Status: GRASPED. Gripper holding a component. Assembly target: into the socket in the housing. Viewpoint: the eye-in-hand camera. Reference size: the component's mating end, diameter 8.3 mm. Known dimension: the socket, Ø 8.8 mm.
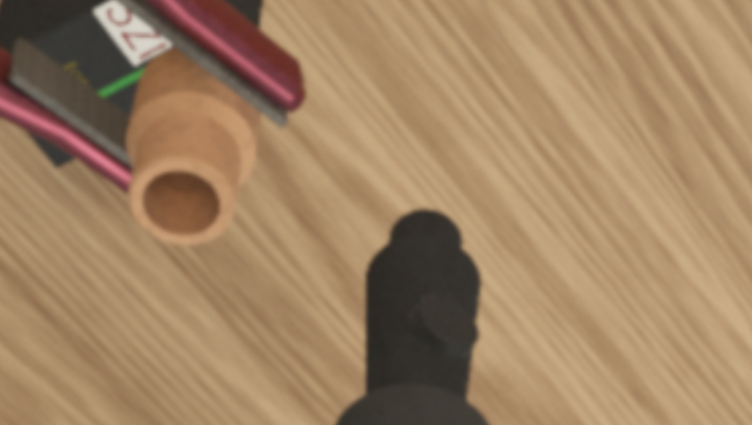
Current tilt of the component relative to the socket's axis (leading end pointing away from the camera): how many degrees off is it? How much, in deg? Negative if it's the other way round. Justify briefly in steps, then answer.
If it were straight, the component would be seen about 35° from end-on
It's seen about 35° from end-on
Its tail end leans 35 - 35 = 0°
So: 0
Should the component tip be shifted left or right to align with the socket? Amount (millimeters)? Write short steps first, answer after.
Leading end at [425, 238], socket at [181, 203]
Gap along the axis ≈ 3.1 mm
Pushed straight in, it lands at [426, 222]
Its miss has a component of 245.6 px right
Scale that way ≈ 8.88 px/mm
Offset = 245.6 / 8.88 = 27.7 mm
So: Left, 27.7 mm
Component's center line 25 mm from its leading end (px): [417, 378]
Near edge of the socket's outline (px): [182, 170]
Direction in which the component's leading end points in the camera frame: [0.00, -0.67, 0.74]
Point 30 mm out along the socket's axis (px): [150, 372]
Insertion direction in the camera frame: [-0.02, -0.67, 0.74]
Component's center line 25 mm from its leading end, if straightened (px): [423, 379]
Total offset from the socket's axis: 27.7 mm
